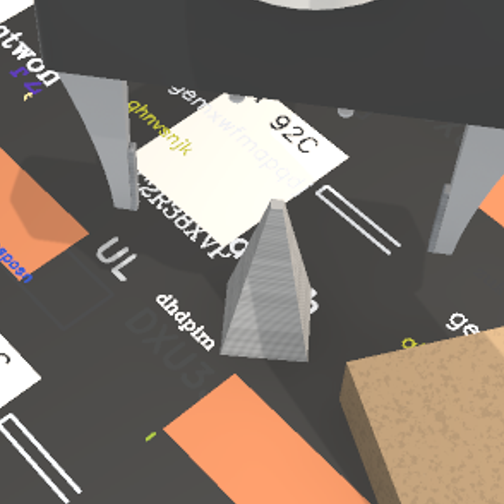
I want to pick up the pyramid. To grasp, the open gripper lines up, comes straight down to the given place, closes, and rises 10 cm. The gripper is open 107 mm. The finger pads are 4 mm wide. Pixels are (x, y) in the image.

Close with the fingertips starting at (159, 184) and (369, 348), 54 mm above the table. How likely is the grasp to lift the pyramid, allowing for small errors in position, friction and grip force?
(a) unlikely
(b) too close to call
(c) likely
a
